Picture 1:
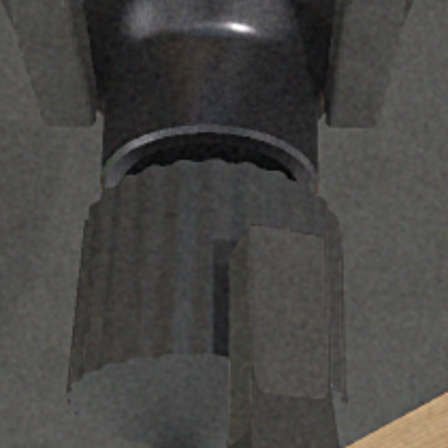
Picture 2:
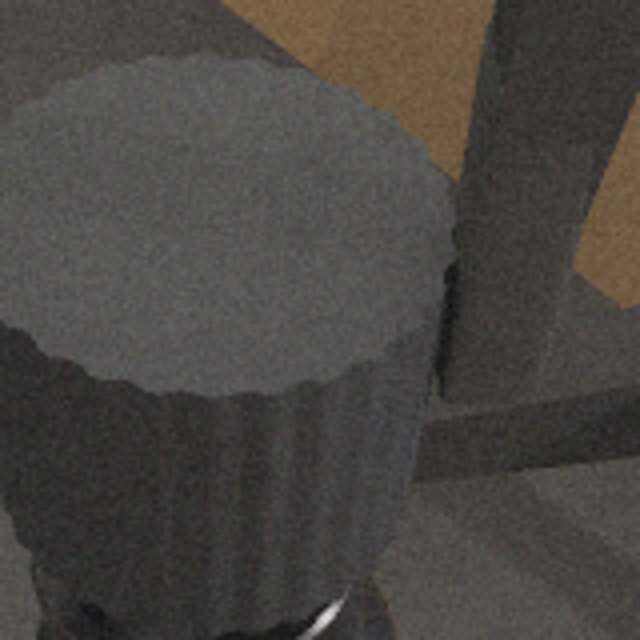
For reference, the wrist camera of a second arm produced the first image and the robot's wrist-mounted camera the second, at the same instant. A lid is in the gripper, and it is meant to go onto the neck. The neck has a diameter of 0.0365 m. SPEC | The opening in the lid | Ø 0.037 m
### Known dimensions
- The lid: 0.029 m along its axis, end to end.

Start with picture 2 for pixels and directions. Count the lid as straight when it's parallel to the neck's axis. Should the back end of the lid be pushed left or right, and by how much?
Left, 6.5°

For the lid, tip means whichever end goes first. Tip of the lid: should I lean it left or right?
Right.

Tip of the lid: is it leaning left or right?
Left.

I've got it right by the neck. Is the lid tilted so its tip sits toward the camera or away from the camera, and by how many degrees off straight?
Tip toward the camera, 2.2°

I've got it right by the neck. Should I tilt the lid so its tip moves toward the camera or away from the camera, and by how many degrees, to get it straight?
Tip away from the camera, 2.2°

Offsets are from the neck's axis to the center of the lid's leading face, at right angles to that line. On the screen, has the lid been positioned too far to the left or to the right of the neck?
It has been positioned too far to the right.
